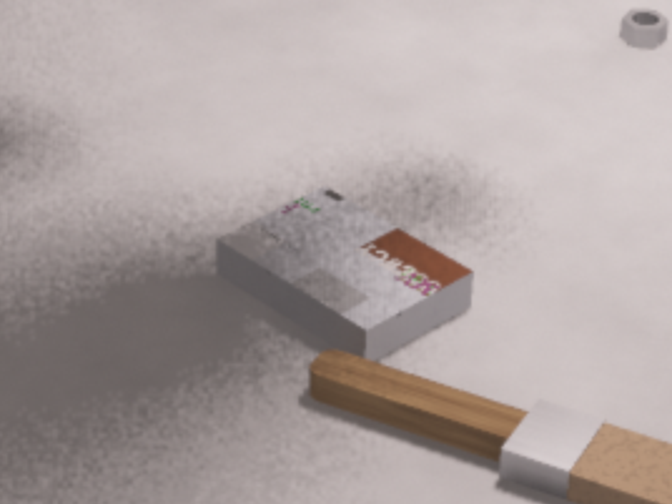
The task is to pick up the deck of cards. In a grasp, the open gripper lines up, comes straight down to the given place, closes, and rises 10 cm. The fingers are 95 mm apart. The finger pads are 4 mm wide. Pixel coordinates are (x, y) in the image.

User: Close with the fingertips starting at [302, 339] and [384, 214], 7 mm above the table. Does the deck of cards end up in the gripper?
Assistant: Yes.
